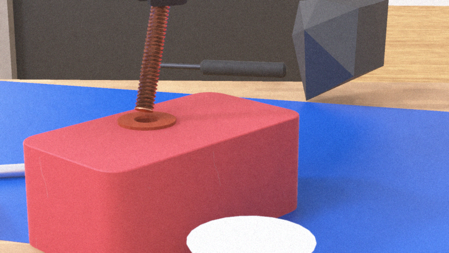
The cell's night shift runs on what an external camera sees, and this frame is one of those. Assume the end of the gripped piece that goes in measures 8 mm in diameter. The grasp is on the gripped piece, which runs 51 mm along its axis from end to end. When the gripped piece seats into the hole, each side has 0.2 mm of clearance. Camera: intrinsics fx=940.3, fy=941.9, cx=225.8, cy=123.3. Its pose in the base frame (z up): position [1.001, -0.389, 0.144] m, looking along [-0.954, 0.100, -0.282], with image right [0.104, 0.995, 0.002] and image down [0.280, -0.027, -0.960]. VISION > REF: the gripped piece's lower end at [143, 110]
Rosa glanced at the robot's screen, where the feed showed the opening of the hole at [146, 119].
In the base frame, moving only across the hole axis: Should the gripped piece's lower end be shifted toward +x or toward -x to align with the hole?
+x
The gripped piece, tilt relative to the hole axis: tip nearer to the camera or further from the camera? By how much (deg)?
nearer, 24°
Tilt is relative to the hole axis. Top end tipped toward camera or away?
away
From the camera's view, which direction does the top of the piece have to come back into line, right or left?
Left
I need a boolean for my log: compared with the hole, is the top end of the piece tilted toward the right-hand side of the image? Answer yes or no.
yes
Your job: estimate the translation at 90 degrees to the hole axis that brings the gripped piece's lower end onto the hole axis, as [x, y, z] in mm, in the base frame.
[3.6, 1.0, 0.0]
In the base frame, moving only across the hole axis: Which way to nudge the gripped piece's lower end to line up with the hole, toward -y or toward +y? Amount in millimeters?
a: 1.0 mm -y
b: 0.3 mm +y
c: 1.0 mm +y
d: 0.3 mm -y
c
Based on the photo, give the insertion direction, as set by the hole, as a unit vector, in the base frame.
[0.00, 0.00, -1.00]
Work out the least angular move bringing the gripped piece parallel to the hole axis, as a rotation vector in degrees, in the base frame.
[11, 23, 0]
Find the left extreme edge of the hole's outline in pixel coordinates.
[136, 119]
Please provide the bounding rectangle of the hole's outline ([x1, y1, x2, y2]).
[136, 116, 157, 122]
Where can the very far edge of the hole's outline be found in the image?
[146, 116]
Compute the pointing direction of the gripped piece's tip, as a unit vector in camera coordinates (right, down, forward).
[-0.14, 0.98, -0.14]
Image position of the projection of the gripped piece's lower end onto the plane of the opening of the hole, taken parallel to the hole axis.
[144, 116]
